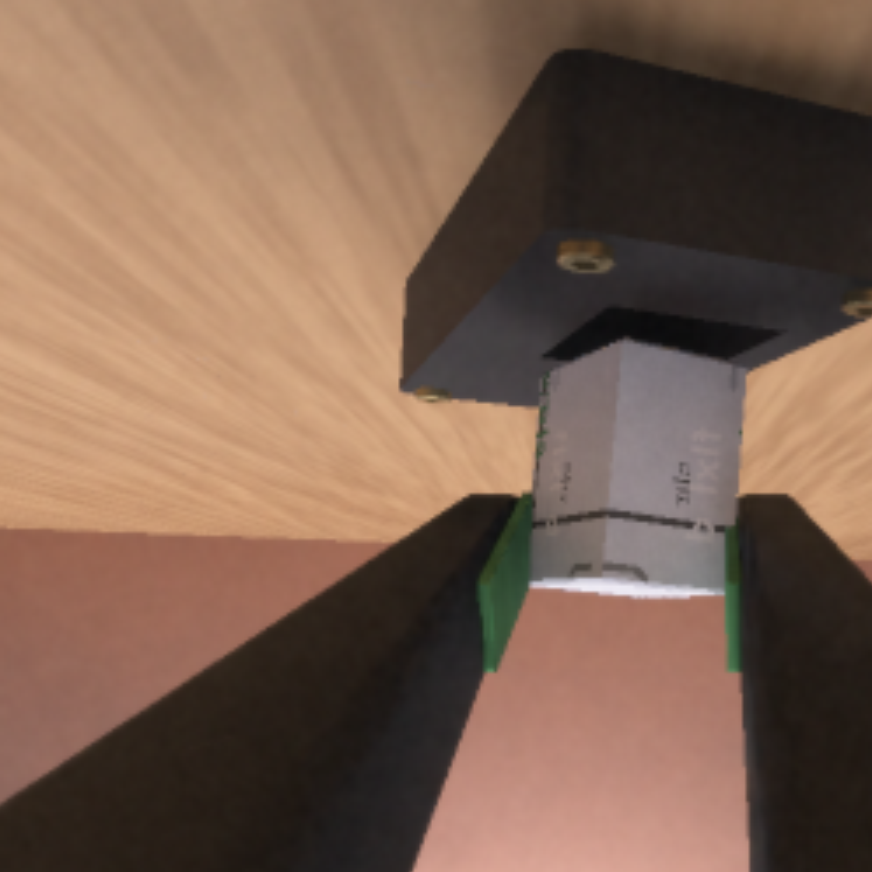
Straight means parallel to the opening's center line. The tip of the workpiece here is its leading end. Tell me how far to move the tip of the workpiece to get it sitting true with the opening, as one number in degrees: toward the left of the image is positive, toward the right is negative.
2.6°
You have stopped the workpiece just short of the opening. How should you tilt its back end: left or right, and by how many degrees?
Right, 2.6°
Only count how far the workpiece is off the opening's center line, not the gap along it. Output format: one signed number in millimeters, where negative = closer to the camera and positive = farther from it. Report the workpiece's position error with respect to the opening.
-6.8
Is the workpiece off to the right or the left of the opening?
It's off to the left.
